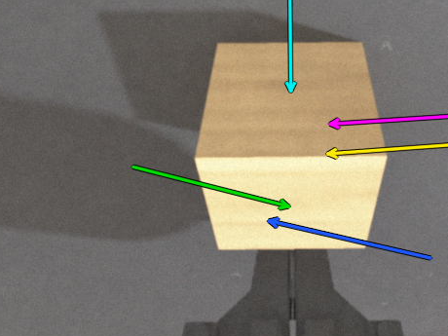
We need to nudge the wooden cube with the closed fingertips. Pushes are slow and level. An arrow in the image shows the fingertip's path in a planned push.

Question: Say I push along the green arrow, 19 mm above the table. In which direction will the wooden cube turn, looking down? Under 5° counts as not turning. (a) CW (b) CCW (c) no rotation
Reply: b
